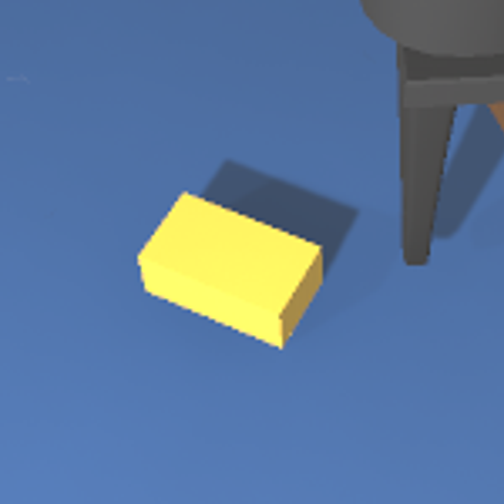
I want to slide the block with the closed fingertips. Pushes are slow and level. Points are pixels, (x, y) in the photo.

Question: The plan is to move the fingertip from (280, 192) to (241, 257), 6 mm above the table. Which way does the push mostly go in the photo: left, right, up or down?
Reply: down

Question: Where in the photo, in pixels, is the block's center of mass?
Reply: (232, 269)

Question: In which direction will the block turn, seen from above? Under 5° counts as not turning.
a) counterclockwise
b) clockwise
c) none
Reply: c
